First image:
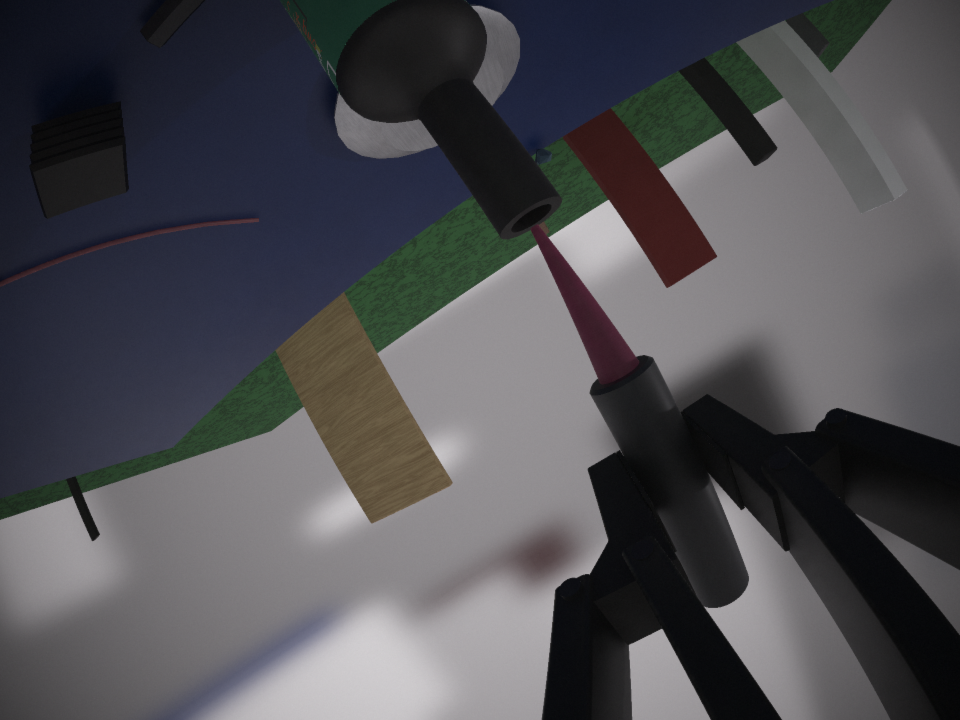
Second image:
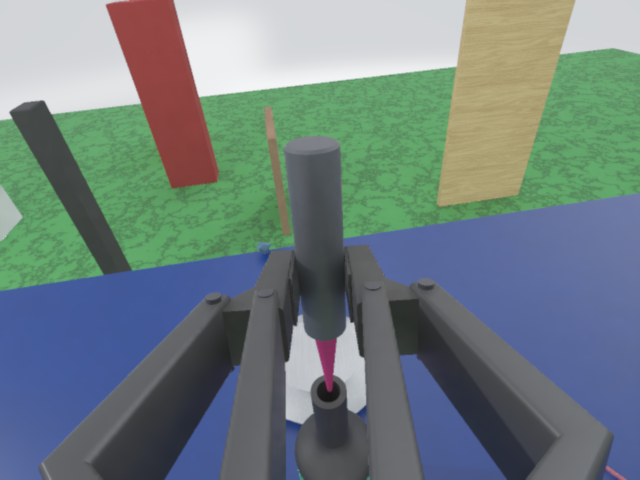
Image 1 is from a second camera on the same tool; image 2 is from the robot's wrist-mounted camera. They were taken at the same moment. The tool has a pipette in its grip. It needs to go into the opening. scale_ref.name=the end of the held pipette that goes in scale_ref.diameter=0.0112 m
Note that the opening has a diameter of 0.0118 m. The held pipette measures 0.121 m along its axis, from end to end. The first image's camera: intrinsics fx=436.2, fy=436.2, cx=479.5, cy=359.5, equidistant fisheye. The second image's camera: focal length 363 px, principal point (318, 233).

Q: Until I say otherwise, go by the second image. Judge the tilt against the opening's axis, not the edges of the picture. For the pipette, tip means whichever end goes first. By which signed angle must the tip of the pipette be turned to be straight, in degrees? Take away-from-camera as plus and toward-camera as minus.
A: +7°
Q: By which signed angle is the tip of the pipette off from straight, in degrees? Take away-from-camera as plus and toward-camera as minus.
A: -7°
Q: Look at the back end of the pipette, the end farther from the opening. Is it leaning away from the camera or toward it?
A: Away
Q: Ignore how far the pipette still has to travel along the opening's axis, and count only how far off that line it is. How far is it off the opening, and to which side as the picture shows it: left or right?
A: 1 mm to the right
